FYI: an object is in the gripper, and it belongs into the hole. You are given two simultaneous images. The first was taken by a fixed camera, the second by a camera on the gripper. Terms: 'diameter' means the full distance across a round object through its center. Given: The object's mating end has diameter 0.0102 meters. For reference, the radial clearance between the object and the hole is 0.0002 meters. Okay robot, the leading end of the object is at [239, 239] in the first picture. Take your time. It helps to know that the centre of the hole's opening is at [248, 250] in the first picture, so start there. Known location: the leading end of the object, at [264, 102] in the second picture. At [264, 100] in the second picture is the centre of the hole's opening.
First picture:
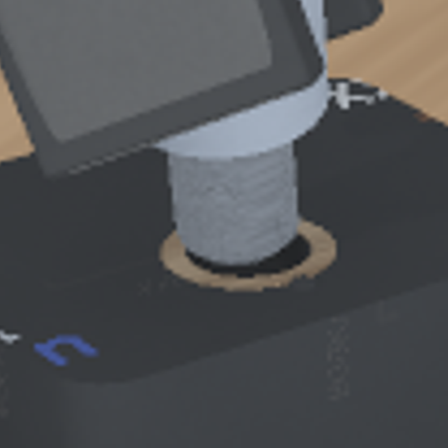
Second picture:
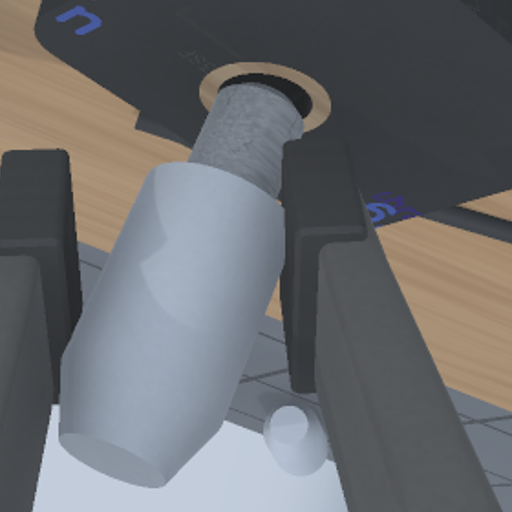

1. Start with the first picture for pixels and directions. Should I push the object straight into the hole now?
Not yet. Tilt the object's back end 2.8° right and 11.8° farther from the camera, pivoting on its leading end. Move the object 0.8 mm right. Then slide it straight in.
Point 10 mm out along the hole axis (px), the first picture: [245, 137]
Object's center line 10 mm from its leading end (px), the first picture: [229, 139]
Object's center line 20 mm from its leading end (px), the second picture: [198, 257]
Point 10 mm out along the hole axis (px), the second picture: [252, 178]
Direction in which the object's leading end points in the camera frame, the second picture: [0.35, -0.78, 0.52]
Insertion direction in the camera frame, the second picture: [0.15, -0.82, 0.55]
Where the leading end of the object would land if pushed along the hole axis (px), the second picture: [265, 96]
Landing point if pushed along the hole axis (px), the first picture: [239, 249]
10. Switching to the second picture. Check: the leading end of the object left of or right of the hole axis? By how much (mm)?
0.0 mm
